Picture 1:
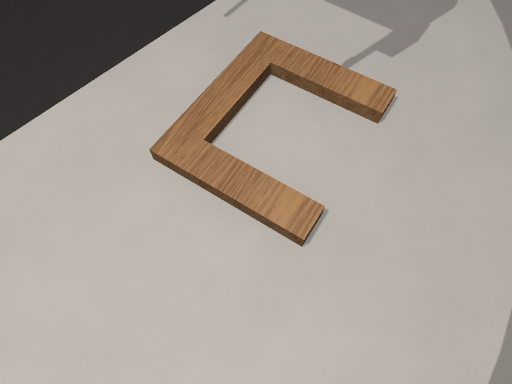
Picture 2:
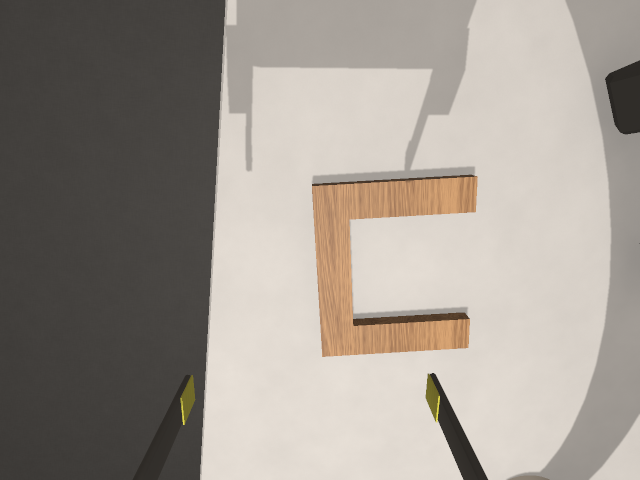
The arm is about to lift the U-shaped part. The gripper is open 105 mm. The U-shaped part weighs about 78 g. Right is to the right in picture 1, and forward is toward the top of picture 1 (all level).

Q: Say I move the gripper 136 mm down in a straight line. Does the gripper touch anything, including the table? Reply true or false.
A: false
